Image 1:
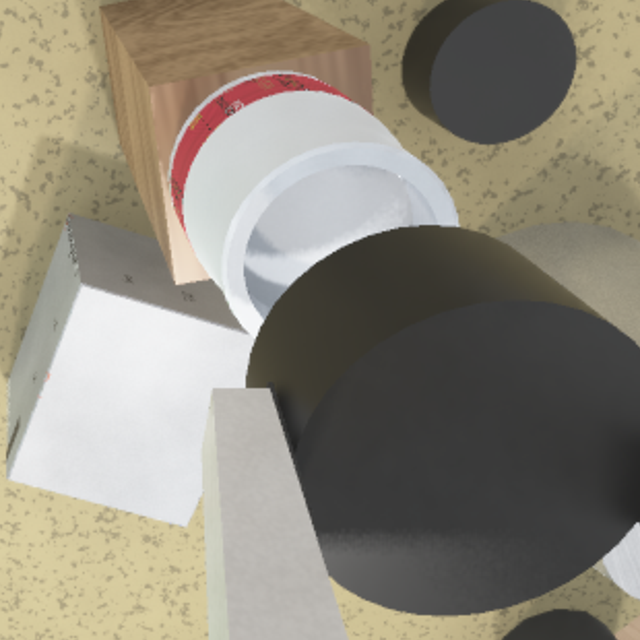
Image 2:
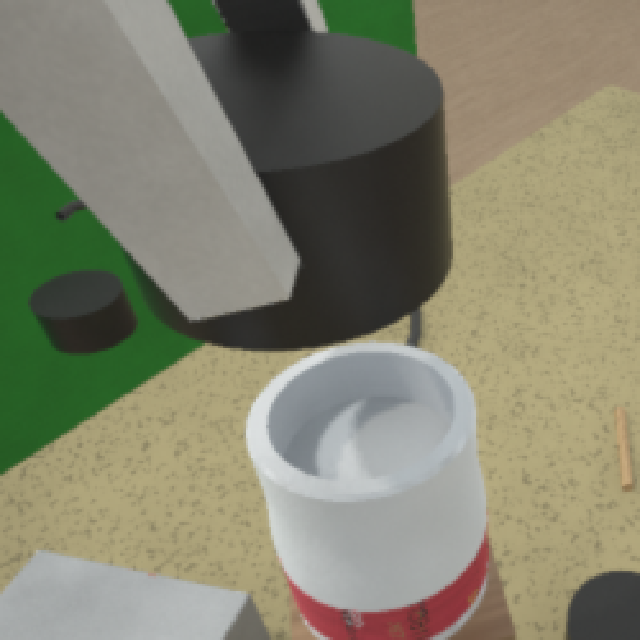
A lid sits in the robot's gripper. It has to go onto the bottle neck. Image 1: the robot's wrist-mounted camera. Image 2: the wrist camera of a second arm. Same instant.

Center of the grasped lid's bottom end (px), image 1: [402, 372]
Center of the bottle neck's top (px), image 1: [341, 259]
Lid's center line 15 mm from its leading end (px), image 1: [443, 425]
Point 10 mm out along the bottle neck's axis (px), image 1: [359, 281]
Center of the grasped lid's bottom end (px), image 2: [303, 257]
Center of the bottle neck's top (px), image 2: [363, 410]
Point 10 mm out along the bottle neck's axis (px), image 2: [355, 370]
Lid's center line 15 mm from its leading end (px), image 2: [282, 166]
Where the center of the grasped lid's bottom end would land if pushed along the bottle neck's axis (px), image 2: [337, 409]
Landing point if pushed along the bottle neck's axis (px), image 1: [334, 283]
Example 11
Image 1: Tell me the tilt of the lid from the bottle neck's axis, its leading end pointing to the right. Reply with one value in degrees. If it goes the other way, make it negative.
0
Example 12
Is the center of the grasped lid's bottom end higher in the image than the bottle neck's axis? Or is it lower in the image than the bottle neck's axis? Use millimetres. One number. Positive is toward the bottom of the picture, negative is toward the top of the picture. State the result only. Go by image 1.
4.7
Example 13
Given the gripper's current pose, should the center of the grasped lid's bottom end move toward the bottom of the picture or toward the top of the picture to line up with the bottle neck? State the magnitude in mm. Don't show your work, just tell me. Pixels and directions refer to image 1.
4.7 mm up
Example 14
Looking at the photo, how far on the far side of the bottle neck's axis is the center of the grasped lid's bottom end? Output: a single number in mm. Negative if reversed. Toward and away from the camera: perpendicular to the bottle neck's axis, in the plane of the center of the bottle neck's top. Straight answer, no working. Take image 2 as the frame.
1.6
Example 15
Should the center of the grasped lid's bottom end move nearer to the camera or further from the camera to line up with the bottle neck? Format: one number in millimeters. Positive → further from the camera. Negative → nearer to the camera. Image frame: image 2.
-1.6
